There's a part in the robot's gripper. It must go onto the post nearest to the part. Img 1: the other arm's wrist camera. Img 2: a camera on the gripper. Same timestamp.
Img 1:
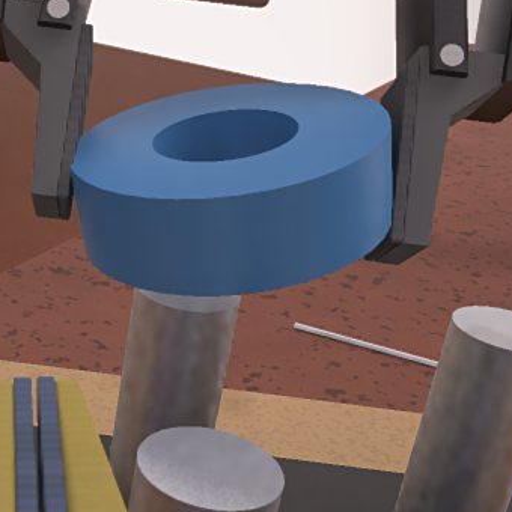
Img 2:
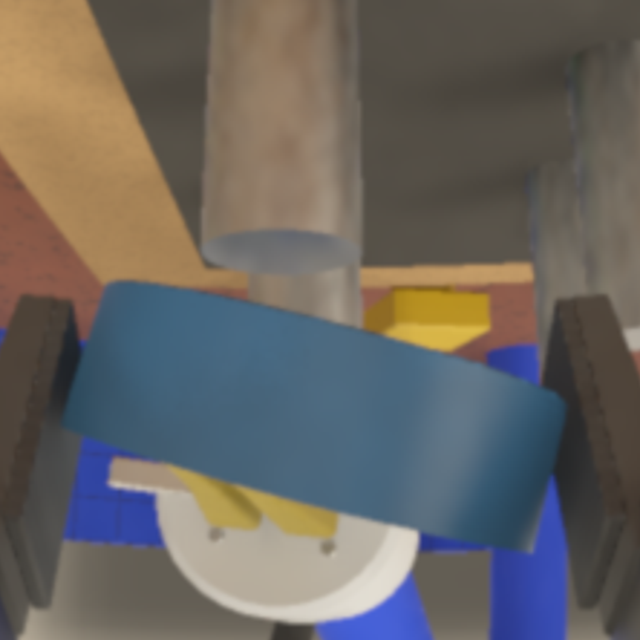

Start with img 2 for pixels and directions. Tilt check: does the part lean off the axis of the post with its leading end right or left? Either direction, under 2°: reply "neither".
right
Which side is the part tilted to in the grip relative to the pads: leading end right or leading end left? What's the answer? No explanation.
right
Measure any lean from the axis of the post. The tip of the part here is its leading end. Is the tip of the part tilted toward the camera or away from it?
toward
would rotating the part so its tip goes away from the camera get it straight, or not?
yes
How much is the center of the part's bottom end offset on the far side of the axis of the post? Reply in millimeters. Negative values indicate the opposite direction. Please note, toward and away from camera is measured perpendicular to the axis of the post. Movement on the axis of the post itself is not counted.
-3
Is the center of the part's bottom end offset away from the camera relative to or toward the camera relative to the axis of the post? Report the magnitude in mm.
toward, 3 mm
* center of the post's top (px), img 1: [187, 289]
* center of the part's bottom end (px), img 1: [233, 223]
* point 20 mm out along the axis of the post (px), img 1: [203, 200]
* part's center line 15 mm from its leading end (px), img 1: [226, 156]
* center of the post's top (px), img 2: [281, 253]
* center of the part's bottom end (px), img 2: [333, 354]
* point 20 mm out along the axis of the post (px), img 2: [280, 394]
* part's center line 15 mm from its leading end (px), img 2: [303, 461]
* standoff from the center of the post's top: 15 mm
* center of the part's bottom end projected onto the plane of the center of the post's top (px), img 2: [332, 247]
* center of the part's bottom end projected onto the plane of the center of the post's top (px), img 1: [220, 288]
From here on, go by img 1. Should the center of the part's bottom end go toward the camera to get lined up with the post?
yes
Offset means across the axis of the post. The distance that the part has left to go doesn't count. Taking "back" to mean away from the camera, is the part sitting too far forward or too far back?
too far back
